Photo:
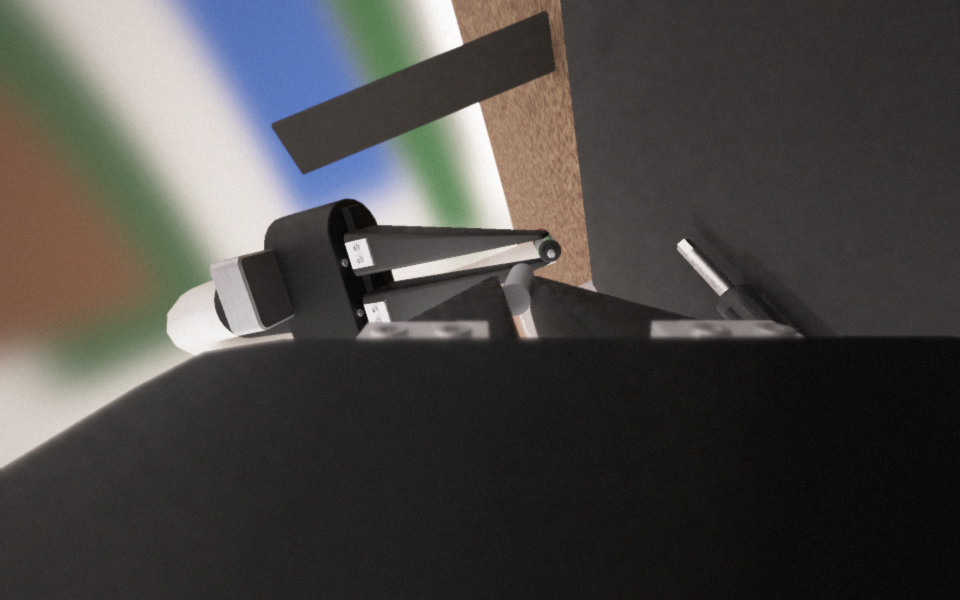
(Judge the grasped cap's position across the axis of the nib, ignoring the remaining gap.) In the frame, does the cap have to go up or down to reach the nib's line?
It has to go up in the frame.
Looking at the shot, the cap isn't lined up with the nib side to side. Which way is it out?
Left
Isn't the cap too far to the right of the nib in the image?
No
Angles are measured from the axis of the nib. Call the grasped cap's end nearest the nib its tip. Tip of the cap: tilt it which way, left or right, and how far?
5° to the left
